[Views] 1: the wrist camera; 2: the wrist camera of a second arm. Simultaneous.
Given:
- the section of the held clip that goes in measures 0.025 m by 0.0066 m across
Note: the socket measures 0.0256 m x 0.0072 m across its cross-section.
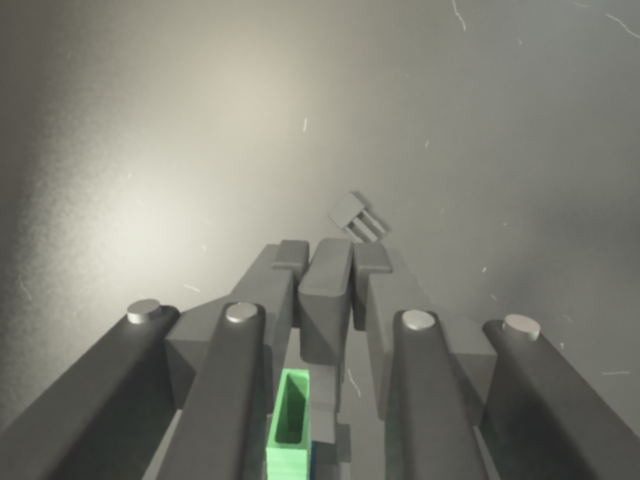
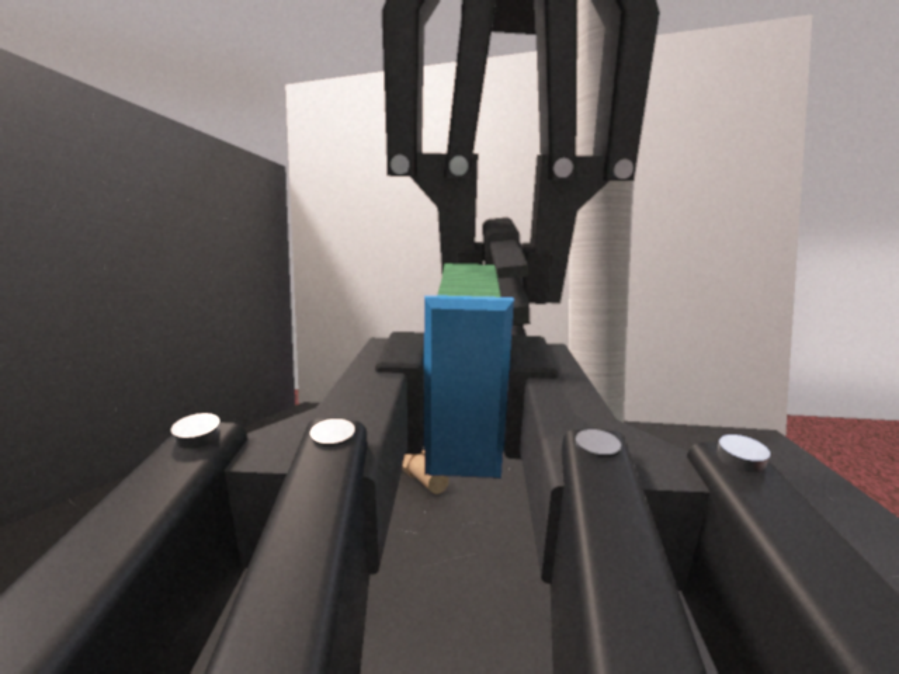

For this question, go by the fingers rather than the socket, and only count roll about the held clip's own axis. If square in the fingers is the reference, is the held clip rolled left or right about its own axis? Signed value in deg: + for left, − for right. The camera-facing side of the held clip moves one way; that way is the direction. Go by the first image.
7
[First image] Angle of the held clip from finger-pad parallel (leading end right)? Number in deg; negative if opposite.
1
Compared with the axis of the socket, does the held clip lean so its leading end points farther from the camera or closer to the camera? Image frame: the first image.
farther
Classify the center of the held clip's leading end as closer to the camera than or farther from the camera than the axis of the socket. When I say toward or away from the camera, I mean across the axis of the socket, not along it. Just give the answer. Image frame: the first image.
closer
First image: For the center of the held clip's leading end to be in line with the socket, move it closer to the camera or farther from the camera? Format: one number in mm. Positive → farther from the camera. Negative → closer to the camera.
3.1
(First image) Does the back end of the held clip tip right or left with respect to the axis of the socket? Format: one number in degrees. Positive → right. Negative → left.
-1
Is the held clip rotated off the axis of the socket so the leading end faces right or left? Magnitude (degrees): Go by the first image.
1° right
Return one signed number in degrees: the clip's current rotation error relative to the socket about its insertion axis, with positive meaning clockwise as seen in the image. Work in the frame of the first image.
7
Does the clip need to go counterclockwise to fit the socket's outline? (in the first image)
Yes
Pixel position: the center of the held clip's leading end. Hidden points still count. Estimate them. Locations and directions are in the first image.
(328, 405)
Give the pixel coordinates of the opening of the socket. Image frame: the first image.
(293, 404)
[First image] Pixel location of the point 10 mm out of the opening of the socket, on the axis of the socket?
(293, 376)
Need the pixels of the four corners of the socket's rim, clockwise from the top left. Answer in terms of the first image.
(286, 372), (308, 373), (301, 444), (273, 443)
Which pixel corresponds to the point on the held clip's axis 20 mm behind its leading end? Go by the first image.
(329, 347)
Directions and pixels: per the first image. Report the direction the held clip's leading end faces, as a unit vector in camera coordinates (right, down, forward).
[0.00, 0.93, 0.37]
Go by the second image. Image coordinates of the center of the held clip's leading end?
(515, 316)
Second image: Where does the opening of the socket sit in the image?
(467, 329)
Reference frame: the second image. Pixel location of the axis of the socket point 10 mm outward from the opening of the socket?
(468, 315)
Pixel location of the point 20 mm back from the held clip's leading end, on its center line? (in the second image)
(507, 289)
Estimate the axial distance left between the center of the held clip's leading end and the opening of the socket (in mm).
2.9
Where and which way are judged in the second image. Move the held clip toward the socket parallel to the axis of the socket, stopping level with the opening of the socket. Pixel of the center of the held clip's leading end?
(516, 320)
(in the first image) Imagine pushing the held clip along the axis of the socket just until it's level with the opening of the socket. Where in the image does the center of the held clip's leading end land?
(328, 413)
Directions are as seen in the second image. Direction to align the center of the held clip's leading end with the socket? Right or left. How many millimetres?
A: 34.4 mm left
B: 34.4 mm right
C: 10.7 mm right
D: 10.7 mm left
D
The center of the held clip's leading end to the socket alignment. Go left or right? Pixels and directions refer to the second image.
left
